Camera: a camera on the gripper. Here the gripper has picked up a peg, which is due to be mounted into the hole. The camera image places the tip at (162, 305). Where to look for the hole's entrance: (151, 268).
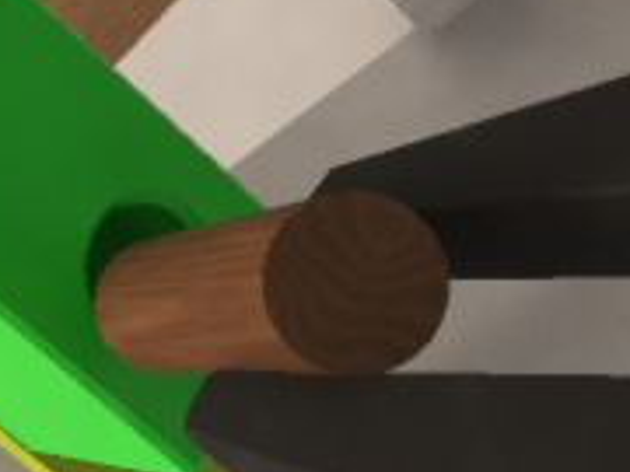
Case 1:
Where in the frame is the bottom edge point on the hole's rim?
(151, 335)
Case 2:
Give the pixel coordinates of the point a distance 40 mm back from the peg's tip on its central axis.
(341, 284)
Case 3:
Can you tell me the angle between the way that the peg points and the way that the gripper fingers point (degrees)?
23 deg
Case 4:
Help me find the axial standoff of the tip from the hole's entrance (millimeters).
5 mm
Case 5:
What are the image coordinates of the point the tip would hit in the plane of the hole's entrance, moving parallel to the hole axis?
(133, 304)
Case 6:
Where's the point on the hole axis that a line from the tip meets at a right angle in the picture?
(180, 268)
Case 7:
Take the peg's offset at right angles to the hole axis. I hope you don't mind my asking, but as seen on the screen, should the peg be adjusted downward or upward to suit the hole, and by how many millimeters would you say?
Upward, 4 mm
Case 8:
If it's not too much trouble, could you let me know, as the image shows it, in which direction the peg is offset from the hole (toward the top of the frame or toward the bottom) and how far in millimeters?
Toward the bottom of the frame, 4 mm
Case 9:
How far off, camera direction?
2 mm too close to the camera.
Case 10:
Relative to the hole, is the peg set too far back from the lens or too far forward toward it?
Too far forward toward the lens, 2 mm.
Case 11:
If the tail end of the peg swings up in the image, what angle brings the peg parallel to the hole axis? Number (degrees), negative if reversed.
-3
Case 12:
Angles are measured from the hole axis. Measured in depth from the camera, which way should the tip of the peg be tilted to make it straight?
Toward the camera
